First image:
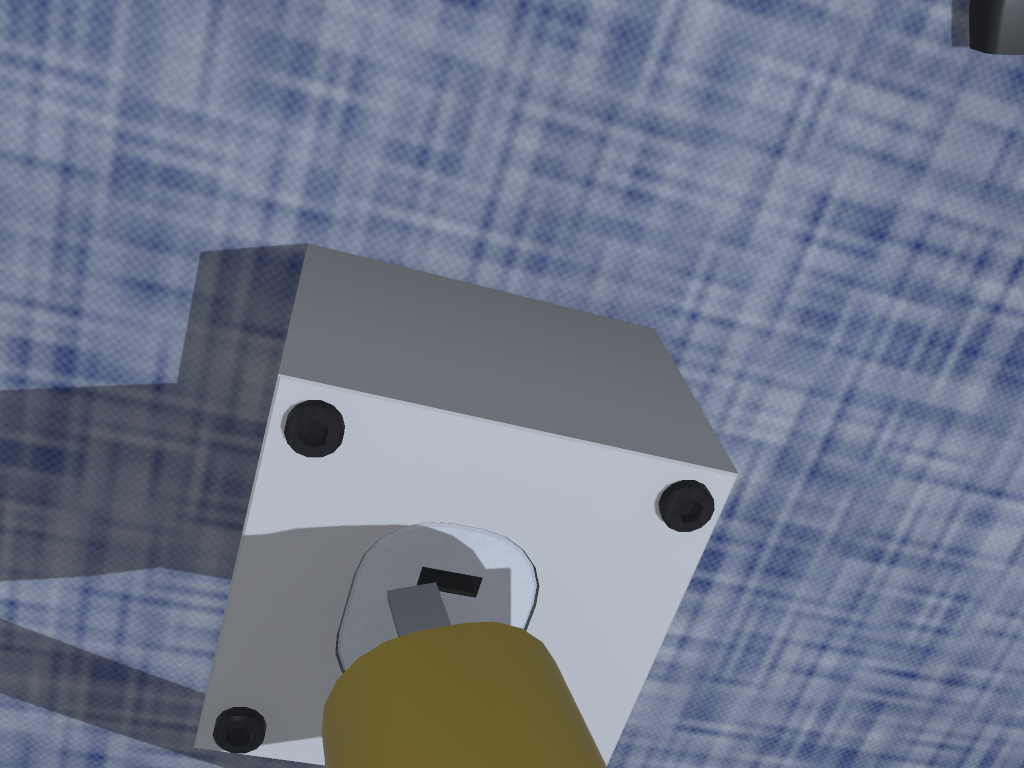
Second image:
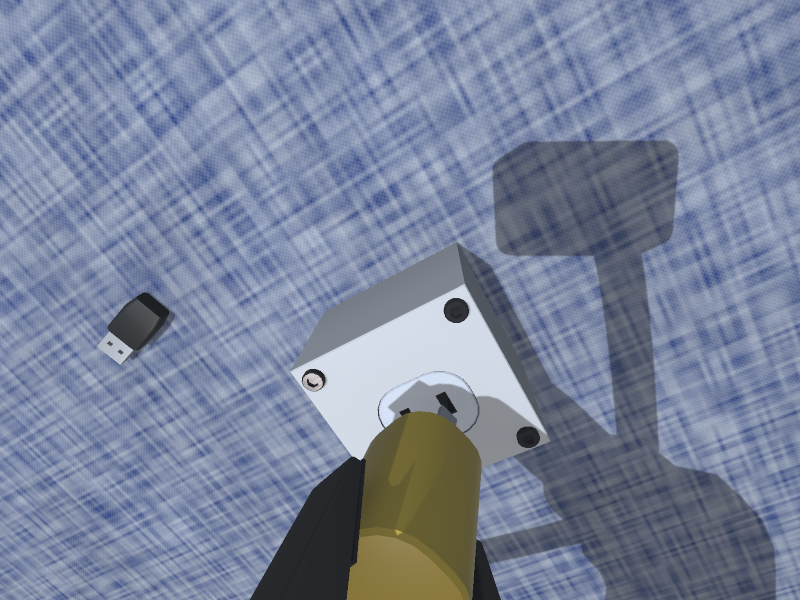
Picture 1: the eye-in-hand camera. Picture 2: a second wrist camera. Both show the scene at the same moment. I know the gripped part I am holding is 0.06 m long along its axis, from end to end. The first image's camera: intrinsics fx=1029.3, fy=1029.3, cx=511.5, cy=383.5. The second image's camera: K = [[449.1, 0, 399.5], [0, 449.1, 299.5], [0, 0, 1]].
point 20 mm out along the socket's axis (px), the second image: (427, 456)
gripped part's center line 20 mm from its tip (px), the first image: (446, 737)
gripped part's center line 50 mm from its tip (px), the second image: (396, 557)
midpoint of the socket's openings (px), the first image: (436, 620)
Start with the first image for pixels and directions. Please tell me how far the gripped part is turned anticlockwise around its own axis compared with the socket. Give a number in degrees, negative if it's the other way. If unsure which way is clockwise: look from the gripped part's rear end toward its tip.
+17
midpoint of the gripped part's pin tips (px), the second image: (433, 424)
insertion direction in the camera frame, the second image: [0.07, -0.36, 0.93]
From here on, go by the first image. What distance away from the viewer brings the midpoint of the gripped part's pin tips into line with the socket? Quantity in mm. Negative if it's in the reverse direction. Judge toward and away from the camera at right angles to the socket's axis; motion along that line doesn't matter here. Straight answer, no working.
+0.8
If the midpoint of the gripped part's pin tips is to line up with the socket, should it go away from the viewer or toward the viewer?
away
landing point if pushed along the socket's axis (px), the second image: (433, 419)
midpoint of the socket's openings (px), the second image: (428, 411)
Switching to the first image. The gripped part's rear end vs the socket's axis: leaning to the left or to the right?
right
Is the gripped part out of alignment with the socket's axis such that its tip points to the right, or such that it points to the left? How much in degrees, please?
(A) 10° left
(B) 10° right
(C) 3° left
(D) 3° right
A
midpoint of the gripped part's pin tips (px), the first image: (413, 630)
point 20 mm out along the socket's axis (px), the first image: (443, 732)
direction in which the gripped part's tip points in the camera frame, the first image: [-0.27, -0.40, 0.88]
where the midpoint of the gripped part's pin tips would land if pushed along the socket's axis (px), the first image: (413, 616)
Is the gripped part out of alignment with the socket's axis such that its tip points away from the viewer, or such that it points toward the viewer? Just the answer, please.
away
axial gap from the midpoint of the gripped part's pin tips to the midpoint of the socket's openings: 2.7 mm
